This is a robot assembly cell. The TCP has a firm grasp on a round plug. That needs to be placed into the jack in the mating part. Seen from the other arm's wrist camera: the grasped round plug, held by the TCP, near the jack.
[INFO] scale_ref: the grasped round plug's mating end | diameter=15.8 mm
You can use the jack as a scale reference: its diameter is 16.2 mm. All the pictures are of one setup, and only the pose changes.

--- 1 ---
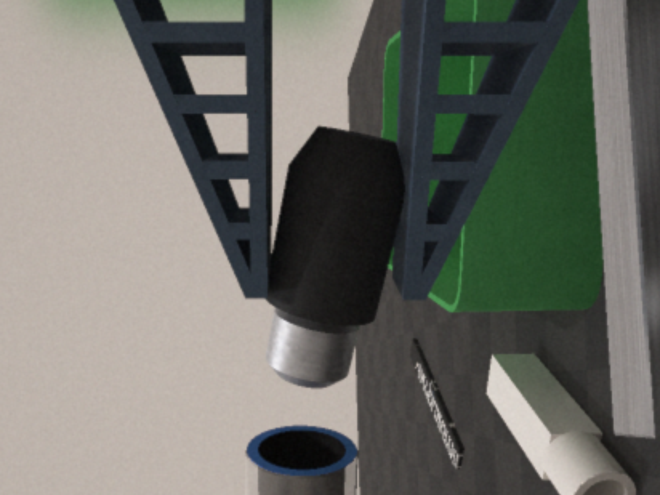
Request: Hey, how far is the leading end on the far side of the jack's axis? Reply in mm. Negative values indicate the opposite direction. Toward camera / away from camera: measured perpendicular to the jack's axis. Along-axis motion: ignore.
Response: 6.5
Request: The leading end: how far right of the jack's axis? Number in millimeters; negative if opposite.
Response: 0.4
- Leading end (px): (304, 375)
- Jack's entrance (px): (301, 449)
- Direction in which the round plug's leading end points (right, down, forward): [-0.19, 0.92, 0.35]

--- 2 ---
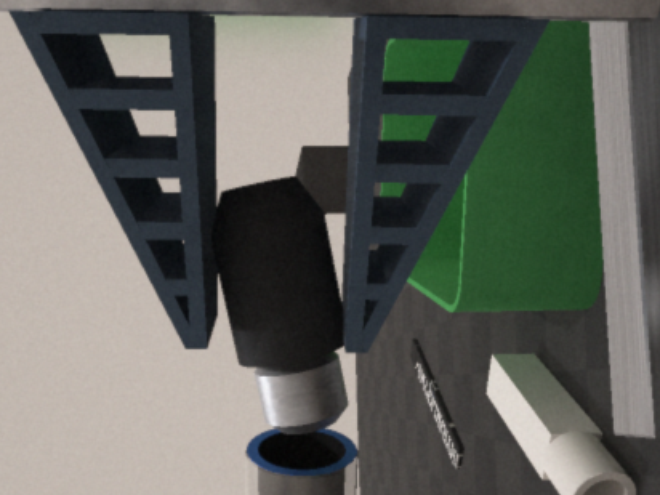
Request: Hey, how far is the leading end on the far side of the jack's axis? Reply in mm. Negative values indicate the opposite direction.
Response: 2.4
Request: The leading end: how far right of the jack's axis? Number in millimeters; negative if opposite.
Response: 1.3
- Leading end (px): (308, 423)
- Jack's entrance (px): (301, 449)
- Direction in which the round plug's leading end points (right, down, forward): [0.20, 0.96, 0.19]

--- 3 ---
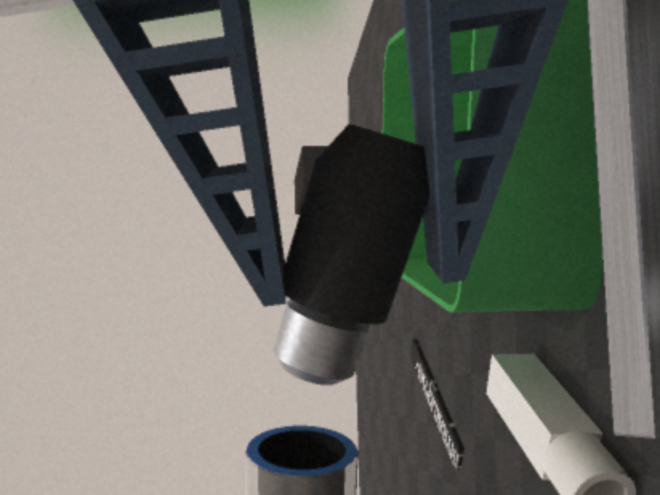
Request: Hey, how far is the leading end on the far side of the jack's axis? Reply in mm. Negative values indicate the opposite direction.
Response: 6.3
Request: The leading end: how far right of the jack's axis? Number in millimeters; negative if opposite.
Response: 1.4
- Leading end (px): (309, 372)
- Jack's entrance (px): (301, 449)
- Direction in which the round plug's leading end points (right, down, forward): [-0.28, 0.91, 0.30]

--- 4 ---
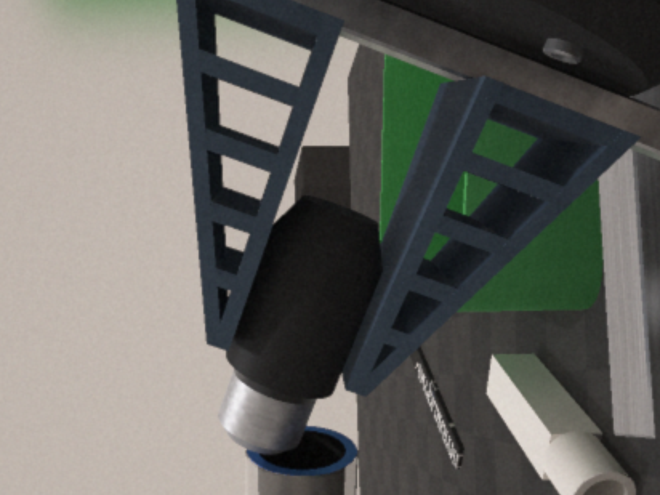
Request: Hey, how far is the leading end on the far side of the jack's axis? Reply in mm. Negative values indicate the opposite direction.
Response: 0.6
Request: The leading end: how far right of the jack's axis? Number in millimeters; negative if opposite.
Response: -8.6
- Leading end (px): (255, 437)
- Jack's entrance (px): (301, 449)
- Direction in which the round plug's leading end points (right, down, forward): [-0.33, 0.89, 0.31]

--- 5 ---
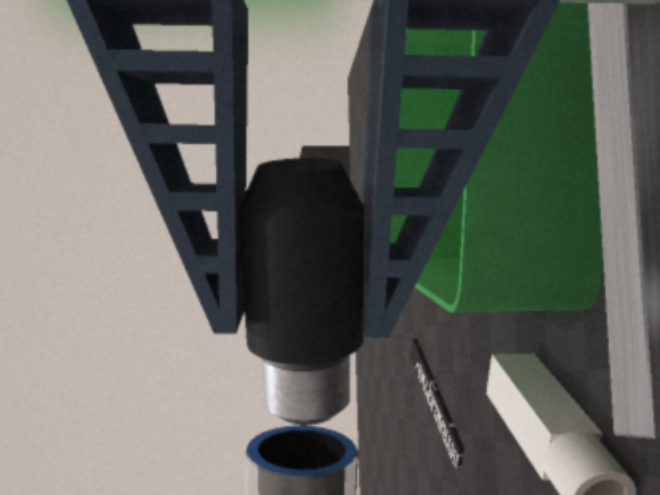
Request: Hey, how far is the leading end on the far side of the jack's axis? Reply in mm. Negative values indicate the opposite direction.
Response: 1.7
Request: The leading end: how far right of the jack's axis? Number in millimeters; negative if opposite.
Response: 0.9
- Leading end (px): (307, 410)
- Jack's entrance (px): (301, 449)
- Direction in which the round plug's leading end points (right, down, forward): [0.04, 0.91, 0.41]

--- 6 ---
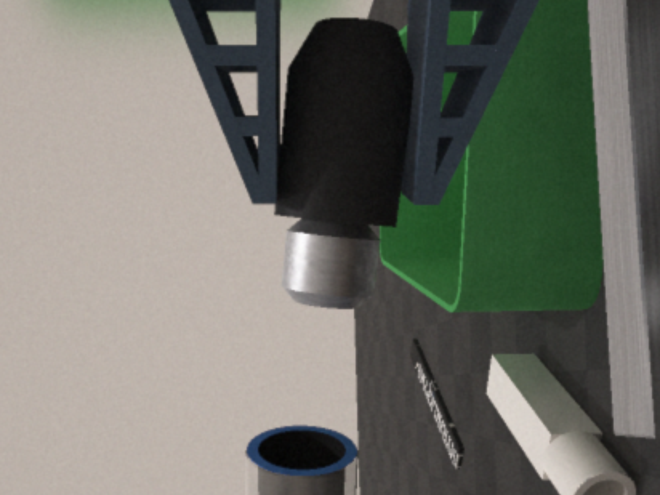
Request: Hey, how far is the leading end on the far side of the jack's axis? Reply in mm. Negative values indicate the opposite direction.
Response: 0.0
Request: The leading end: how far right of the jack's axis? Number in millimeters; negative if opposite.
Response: 3.9
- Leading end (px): (325, 303)
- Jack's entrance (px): (301, 449)
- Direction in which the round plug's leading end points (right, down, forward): [-0.10, 0.98, 0.20]

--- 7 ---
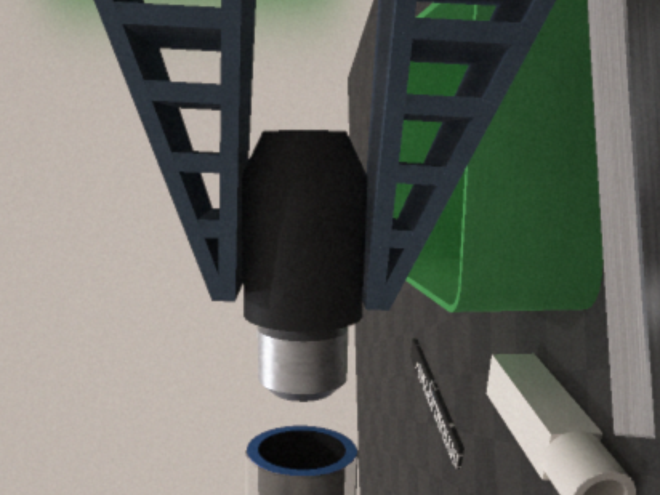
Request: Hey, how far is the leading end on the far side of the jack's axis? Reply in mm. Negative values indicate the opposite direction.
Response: -0.2
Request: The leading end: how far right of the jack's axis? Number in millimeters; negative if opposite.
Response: 0.0
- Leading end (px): (302, 389)
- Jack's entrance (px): (301, 449)
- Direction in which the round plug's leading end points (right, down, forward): [0.00, 0.95, 0.32]
